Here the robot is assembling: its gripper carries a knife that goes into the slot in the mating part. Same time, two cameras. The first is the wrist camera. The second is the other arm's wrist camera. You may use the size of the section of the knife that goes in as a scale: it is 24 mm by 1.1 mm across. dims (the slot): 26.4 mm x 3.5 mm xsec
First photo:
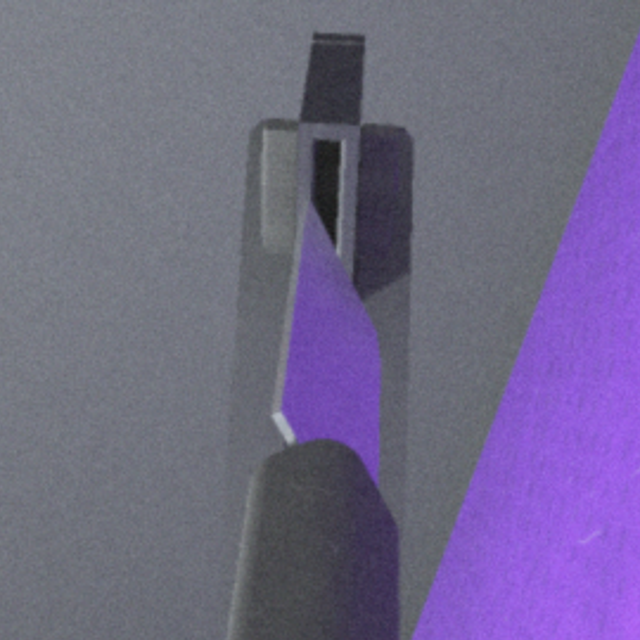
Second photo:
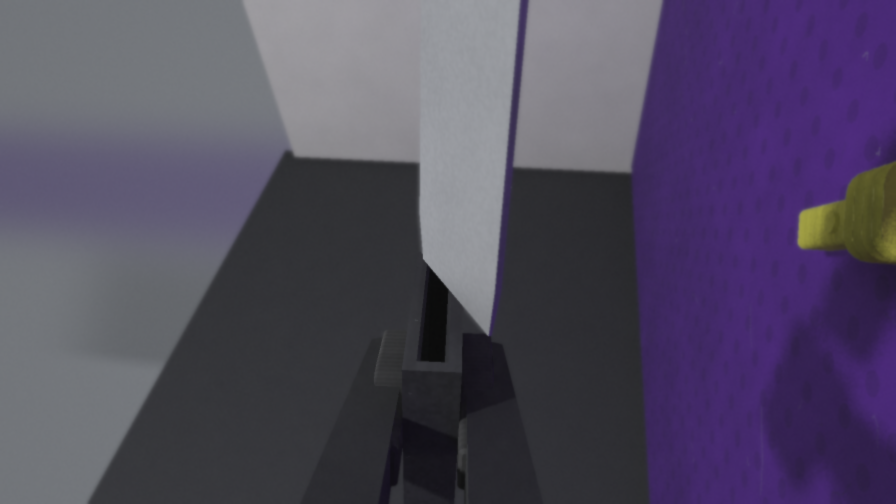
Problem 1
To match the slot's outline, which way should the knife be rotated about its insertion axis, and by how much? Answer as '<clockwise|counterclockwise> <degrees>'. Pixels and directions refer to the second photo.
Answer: clockwise 28
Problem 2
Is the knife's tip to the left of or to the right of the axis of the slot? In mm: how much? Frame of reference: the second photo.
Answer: 2.7 mm right
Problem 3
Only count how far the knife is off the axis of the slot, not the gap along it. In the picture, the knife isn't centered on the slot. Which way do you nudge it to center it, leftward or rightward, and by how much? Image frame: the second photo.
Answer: Leftward, 2.7 mm
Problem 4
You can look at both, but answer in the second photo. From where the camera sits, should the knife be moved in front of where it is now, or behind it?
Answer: behind
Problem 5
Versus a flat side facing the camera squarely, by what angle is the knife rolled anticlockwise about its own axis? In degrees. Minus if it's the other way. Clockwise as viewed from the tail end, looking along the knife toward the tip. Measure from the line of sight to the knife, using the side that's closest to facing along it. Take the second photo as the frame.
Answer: 28
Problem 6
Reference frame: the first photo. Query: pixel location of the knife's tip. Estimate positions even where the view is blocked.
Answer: [342, 268]
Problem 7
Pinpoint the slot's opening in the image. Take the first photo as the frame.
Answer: [325, 233]
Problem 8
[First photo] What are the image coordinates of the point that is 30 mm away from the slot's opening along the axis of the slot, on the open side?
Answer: [316, 328]
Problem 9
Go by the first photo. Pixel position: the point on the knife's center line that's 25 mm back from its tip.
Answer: [336, 350]
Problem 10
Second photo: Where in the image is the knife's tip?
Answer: [454, 293]
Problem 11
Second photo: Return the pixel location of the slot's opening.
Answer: [436, 304]
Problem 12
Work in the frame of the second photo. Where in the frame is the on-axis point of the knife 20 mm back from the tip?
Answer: [459, 172]
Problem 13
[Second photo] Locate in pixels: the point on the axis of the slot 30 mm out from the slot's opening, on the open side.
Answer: [441, 125]
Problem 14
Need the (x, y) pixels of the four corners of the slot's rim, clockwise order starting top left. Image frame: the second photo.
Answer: [430, 260], [449, 260], [445, 359], [420, 358]
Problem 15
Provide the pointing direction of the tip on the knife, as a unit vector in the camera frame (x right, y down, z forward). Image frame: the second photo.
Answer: [-0.03, 0.85, 0.52]
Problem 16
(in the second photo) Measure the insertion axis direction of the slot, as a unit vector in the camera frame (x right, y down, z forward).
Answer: [-0.03, 0.85, 0.52]
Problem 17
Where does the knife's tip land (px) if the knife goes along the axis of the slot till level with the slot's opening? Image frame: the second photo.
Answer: [453, 317]
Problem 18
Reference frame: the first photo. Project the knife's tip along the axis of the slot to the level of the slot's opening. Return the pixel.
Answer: [343, 255]
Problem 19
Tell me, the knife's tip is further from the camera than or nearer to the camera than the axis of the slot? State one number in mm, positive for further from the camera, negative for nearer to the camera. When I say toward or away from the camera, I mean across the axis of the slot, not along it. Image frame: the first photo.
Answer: 3.1
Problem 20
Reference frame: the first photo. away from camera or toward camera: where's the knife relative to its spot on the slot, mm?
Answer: away from camera, 3.1 mm
